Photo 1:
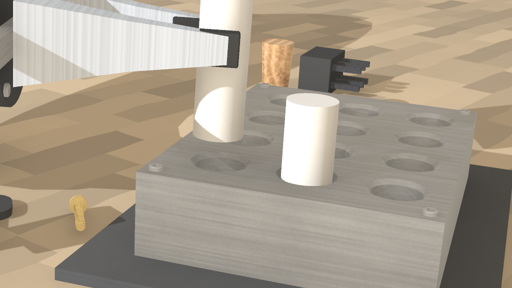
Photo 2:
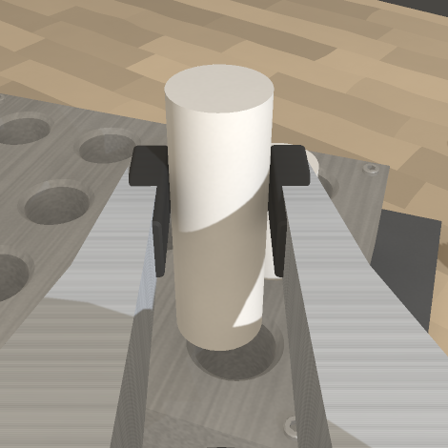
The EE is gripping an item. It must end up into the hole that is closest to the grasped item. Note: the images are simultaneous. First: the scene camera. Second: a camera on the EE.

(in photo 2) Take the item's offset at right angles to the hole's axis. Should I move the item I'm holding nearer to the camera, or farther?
I should move it farther.

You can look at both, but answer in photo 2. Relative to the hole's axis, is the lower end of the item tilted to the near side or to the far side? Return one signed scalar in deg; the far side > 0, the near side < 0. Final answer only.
-1

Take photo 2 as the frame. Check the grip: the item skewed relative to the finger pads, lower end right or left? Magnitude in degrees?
0°

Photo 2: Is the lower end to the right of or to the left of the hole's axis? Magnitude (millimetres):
3.8 mm left

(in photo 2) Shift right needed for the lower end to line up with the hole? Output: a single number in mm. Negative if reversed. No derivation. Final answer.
+3.8
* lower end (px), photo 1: [217, 134]
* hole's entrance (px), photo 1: [220, 161]
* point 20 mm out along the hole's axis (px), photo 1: [223, 111]
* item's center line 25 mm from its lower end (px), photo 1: [222, 71]
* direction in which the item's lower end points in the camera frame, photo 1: [-0.08, 0.95, 0.29]
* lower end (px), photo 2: [219, 317]
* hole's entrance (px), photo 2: [235, 340]
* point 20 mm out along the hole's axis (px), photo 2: [237, 279]
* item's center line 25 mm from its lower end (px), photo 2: [219, 230]
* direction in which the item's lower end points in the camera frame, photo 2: [0.01, 0.82, 0.57]
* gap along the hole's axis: 9.4 mm
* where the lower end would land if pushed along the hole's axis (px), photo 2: [218, 346]
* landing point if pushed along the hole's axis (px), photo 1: [216, 158]
